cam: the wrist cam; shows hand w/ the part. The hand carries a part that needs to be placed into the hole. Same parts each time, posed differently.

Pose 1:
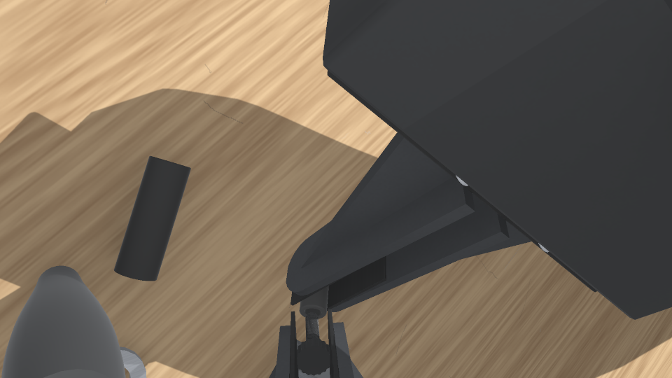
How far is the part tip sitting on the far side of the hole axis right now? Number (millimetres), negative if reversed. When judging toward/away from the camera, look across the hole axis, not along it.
-5.1
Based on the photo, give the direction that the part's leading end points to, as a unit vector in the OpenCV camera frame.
[-0.07, -0.32, 0.95]

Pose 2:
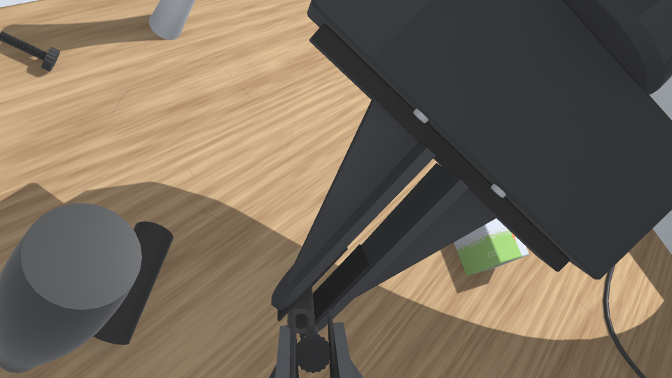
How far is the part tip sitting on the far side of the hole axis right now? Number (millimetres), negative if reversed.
0.3
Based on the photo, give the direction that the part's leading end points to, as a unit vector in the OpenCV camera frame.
[-0.06, -0.05, 1.00]

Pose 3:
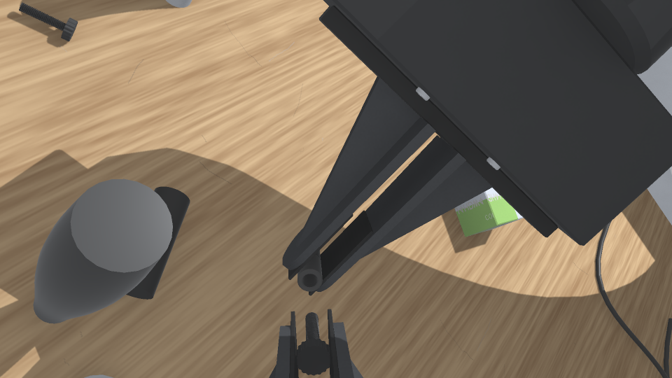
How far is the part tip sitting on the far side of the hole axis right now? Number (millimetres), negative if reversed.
0.0
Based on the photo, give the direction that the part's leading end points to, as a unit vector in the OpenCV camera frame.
[-0.07, -0.32, 0.95]

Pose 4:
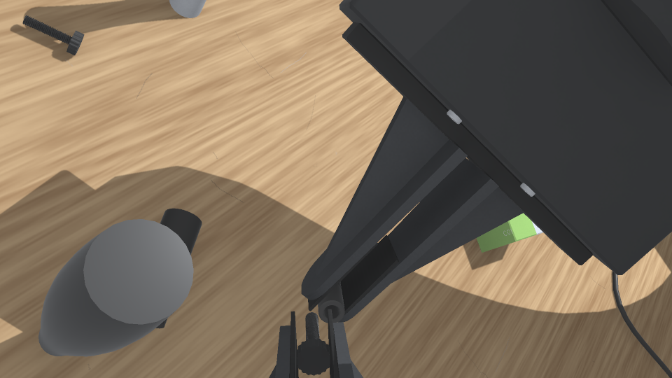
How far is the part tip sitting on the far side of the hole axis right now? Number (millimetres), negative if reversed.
-5.3
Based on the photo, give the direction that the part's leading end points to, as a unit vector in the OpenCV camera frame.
[-0.07, -0.32, 0.95]

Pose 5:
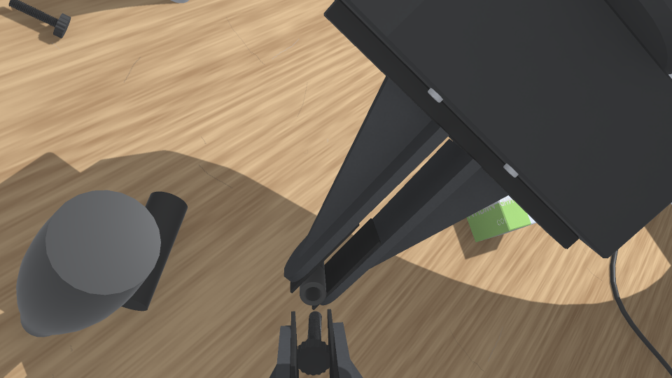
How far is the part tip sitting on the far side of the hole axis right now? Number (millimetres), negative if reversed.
1.1
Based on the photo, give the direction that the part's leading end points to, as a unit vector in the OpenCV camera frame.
[-0.01, -0.34, 0.94]

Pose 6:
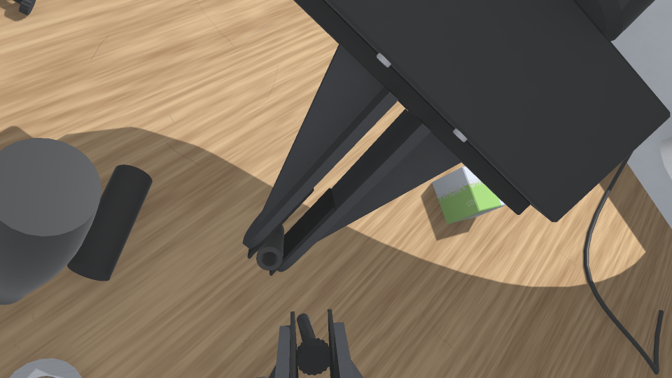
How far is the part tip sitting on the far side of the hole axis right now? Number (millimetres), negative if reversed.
10.2
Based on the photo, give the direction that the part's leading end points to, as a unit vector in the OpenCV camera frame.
[-0.21, -0.30, 0.93]

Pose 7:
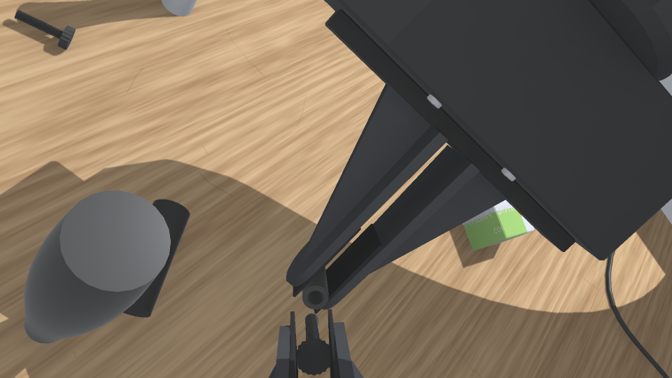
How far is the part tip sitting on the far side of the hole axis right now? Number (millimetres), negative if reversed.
-0.2
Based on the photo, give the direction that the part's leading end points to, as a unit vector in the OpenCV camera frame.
[-0.07, -0.29, 0.95]
